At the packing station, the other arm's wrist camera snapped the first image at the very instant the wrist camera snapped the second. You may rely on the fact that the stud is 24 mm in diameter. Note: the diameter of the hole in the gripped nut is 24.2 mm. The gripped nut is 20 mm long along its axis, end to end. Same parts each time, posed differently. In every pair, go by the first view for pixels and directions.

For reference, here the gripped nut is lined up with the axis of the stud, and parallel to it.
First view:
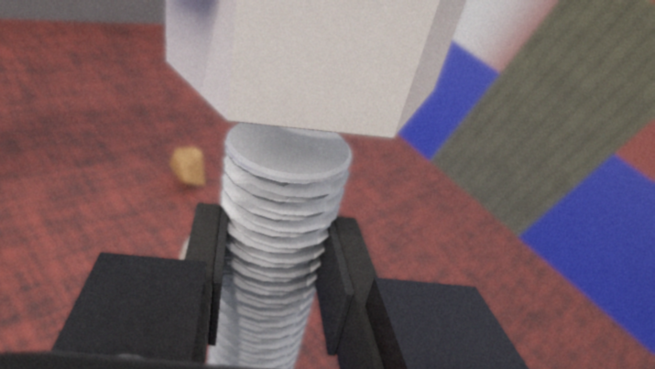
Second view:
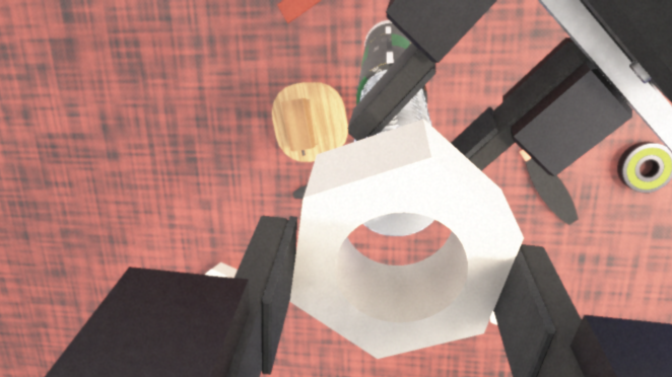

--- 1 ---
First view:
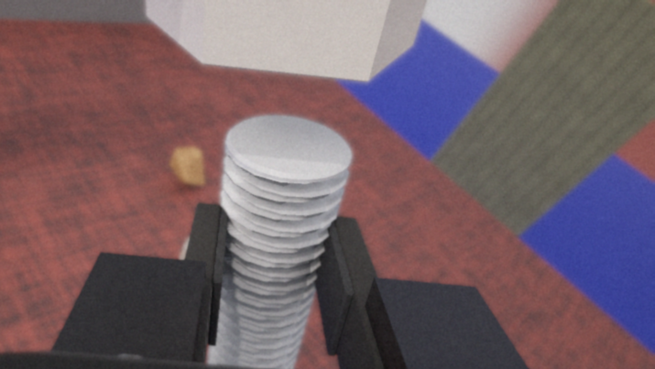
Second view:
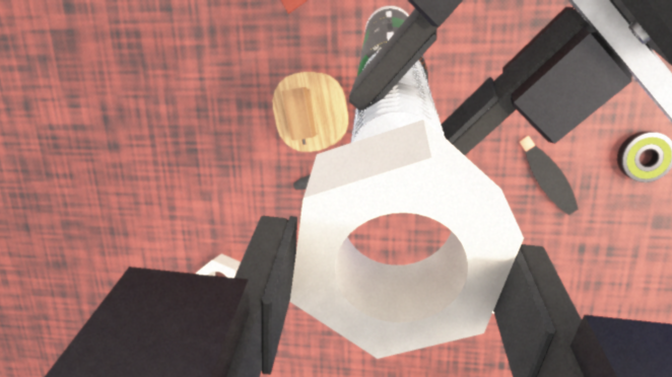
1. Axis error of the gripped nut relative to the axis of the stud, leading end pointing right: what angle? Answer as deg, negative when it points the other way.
0
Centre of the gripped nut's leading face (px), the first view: (280, 32)
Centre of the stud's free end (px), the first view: (289, 141)
